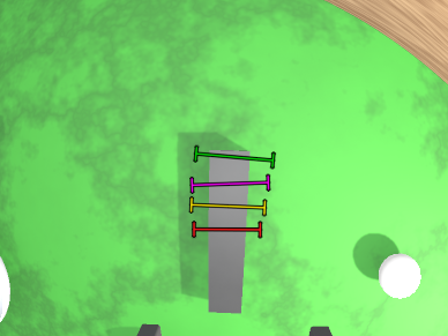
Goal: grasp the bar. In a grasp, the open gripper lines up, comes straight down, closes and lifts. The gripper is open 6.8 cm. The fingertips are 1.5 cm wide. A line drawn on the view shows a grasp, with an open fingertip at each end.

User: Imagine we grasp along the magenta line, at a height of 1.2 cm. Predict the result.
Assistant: It's held firmly, and lifts cleanly.
